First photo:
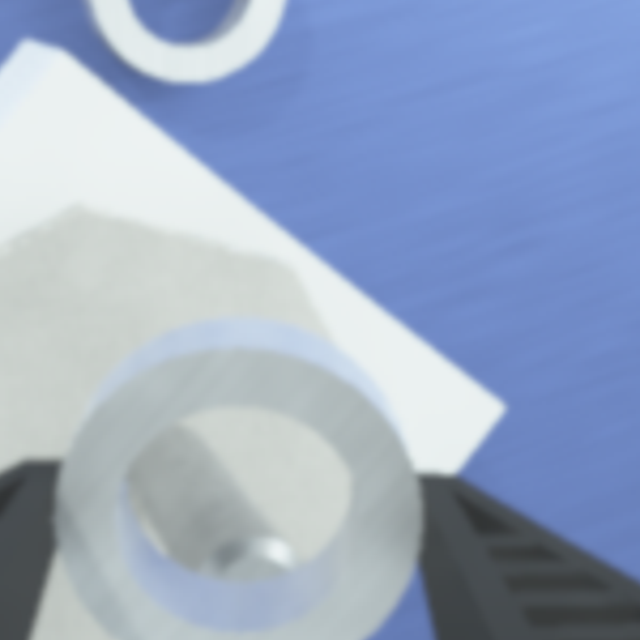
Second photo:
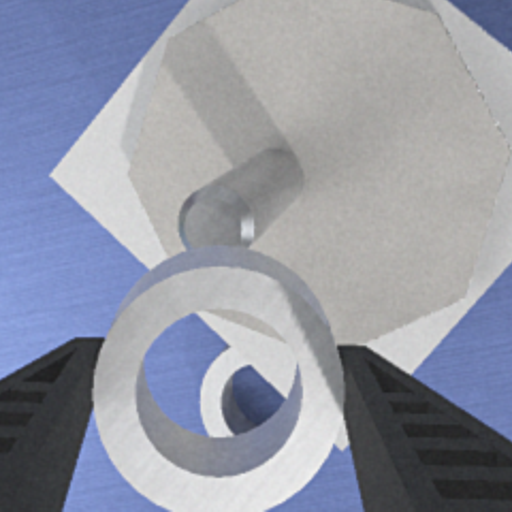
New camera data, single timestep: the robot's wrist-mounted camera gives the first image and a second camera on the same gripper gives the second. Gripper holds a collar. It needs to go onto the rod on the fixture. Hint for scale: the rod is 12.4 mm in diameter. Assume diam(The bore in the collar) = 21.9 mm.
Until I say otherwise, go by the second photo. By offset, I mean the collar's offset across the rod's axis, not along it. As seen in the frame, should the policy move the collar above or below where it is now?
Above
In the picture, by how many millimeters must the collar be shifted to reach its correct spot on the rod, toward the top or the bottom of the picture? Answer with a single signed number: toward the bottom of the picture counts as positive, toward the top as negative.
-17 mm
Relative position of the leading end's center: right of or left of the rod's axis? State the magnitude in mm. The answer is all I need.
right, 4 mm
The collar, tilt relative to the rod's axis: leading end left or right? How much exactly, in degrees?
left, 14 degrees
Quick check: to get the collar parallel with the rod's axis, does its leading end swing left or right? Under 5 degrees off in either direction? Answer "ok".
right
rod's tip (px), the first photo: (254, 594)
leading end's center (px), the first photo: (239, 479)
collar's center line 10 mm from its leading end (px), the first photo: (238, 514)
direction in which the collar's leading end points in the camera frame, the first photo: [-0.02, 0.02, 1.00]
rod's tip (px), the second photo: (212, 227)
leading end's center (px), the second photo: (220, 360)
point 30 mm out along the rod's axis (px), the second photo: (149, 278)
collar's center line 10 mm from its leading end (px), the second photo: (219, 386)
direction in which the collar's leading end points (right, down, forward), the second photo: [-0.02, 0.02, 1.00]
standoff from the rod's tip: 10 mm
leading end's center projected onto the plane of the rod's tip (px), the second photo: (236, 338)
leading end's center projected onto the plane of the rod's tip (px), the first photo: (217, 451)
